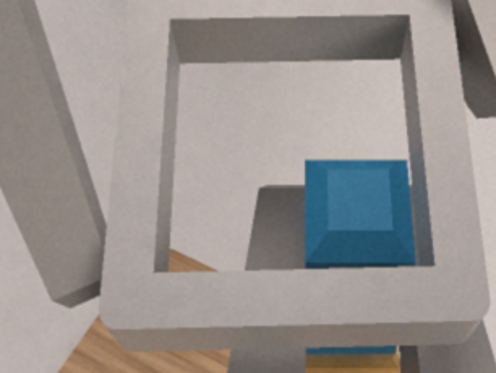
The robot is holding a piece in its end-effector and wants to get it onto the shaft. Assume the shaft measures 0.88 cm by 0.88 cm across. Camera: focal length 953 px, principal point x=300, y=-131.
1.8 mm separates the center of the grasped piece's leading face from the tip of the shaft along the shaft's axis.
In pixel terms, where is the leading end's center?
x=292, y=171
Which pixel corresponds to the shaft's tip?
x=359, y=199
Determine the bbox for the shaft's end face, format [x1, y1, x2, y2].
[327, 169, 392, 230]
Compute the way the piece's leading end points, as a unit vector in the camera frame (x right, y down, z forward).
[-0.01, 0.59, 0.81]
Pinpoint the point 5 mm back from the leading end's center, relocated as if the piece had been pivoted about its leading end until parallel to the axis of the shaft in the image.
x=291, y=141
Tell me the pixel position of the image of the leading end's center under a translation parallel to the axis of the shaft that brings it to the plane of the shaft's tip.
x=292, y=180
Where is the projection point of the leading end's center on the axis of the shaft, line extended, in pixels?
x=360, y=189
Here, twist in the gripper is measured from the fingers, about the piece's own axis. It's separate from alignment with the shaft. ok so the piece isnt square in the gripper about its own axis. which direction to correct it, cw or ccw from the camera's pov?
ccw
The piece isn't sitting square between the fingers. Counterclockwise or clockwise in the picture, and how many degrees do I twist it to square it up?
Counterclockwise, 22°
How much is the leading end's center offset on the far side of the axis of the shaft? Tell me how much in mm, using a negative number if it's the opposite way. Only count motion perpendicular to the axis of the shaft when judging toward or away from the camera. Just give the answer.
1
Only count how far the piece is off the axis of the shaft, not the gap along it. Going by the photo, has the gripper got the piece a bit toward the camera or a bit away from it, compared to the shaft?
A bit away from the camera, 1 mm.
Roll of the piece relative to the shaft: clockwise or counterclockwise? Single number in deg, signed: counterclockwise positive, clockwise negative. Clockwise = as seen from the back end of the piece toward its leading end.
1
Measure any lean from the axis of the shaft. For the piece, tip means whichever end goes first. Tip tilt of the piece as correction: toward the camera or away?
As correction, the tip should be tilted 7° toward the camera.
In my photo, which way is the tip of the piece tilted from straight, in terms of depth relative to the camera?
Away from the camera
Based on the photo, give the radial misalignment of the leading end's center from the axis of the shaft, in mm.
6 mm
